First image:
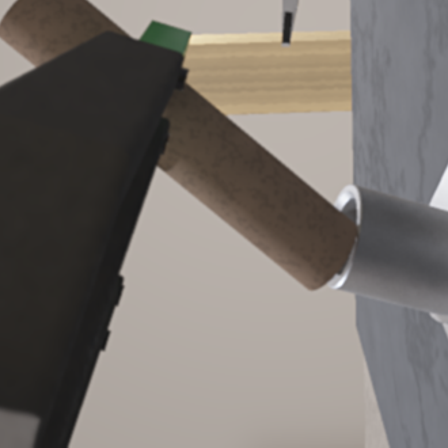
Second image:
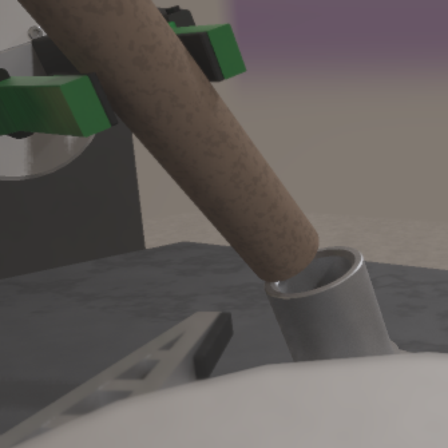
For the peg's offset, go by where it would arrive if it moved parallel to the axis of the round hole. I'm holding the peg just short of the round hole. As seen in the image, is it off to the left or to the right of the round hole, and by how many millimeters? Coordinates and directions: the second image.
To the left, 6.1 mm

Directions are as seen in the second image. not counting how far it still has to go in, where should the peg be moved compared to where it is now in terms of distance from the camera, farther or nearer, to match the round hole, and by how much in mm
nearer, 9.8 mm

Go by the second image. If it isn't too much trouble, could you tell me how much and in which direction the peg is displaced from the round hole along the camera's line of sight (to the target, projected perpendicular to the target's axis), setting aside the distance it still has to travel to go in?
9.8 mm away from the camera

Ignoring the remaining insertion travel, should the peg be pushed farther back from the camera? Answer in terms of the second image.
No.

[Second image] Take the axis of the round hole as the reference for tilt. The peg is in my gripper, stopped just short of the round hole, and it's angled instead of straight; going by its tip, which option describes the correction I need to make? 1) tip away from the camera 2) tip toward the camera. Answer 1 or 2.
2

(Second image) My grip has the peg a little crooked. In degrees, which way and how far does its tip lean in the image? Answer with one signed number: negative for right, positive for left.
-13°

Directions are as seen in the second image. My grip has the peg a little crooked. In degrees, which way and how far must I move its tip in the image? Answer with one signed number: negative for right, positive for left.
13°
